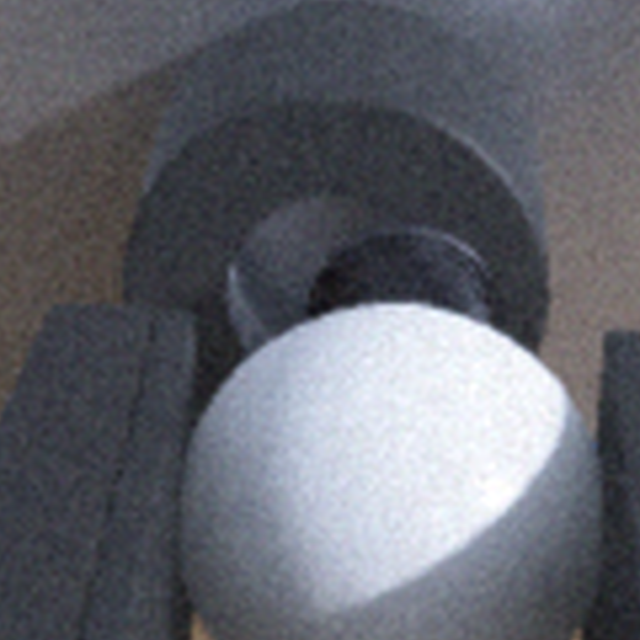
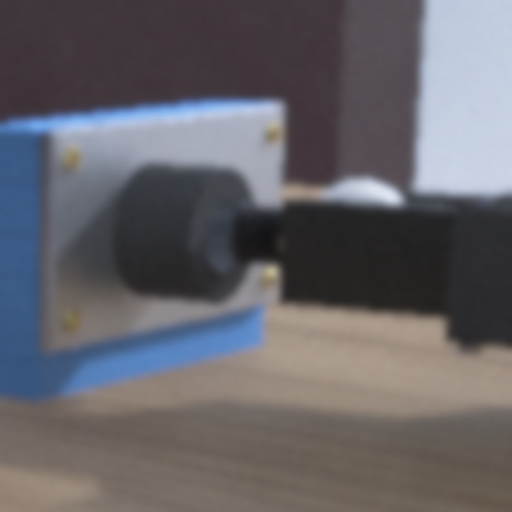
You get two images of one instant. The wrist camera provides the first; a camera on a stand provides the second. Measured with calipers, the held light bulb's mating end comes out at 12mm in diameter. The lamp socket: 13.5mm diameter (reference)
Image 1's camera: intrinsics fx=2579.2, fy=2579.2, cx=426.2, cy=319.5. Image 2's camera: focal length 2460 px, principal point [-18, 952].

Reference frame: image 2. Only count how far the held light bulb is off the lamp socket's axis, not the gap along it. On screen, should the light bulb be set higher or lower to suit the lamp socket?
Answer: lower
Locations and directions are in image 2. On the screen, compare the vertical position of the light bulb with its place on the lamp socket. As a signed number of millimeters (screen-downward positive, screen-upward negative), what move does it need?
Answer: +0.7 mm
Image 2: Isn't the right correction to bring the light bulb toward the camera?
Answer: Yes
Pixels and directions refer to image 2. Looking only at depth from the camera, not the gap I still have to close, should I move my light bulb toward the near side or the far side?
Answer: Toward the near side.
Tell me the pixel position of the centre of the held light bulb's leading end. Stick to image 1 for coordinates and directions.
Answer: [403, 307]
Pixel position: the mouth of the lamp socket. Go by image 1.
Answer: [336, 296]
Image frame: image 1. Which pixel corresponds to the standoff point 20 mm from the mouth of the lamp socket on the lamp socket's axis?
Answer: [321, 450]
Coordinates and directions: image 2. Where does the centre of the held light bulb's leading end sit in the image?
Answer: [242, 233]
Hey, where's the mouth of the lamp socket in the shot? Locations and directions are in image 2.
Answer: [224, 235]
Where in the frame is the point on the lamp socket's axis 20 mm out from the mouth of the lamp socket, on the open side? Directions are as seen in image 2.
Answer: [312, 242]
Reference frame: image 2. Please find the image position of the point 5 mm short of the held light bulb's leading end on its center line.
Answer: [264, 235]
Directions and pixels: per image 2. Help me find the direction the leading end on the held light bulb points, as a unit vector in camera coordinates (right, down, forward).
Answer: [-0.80, -0.23, 0.56]
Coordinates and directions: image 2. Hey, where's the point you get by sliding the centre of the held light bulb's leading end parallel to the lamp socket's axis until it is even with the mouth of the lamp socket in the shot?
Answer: [235, 233]
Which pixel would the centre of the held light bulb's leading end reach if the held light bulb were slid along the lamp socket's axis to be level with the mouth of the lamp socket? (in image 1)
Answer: [404, 295]
